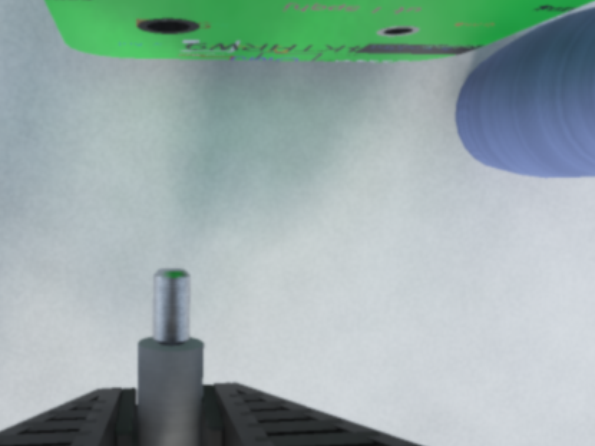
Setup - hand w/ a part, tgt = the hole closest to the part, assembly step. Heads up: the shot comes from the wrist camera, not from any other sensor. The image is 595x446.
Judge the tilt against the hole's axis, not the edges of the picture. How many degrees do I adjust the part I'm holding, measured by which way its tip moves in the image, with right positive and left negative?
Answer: -2°

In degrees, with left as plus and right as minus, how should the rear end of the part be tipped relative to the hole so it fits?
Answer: -2°

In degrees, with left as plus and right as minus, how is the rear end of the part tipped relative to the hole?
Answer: +2°
